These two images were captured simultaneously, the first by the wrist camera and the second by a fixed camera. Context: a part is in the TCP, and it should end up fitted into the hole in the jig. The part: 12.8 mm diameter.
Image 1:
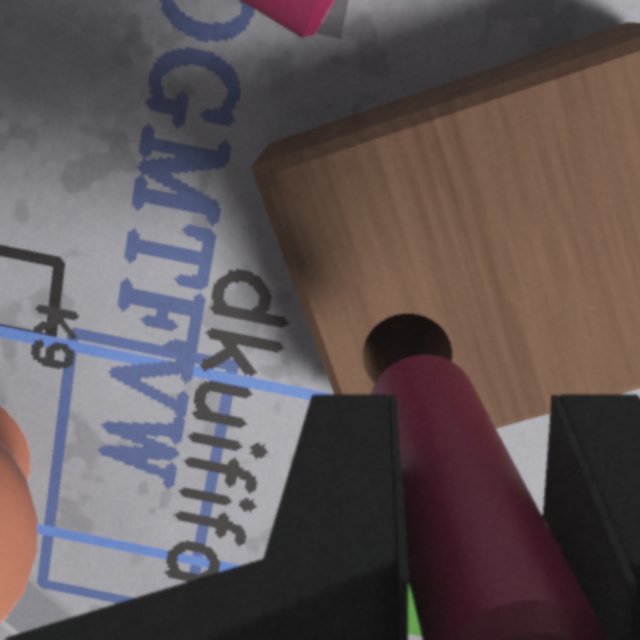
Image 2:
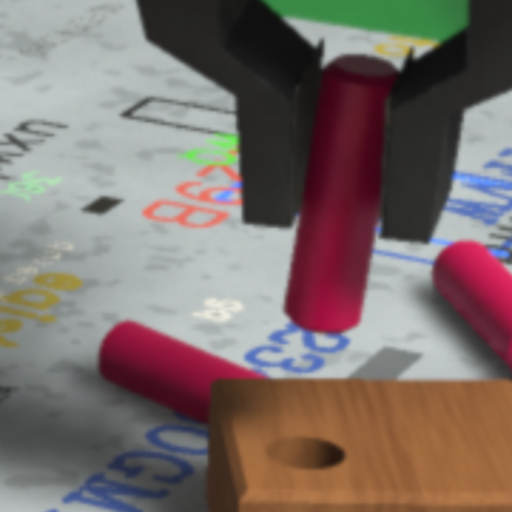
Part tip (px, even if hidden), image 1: (420, 399)
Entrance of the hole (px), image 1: (407, 355)
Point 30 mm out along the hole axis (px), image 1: (420, 457)
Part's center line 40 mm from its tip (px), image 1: (507, 630)
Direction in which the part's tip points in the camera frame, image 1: [-0.05, -0.28, 0.96]
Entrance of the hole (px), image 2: (305, 453)
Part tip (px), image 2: (320, 322)
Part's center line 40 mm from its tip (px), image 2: (359, 100)
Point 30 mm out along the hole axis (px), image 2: (315, 289)
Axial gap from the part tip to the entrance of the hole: 22.6 mm
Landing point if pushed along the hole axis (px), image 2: (312, 444)
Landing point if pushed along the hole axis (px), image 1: (410, 331)
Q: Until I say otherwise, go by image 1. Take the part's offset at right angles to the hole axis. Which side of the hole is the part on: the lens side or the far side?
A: the lens side
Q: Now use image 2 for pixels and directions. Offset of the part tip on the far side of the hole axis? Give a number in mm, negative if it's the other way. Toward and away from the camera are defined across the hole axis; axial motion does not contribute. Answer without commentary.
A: 3.6
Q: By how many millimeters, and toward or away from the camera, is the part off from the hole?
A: 3.6 mm away from the camera.
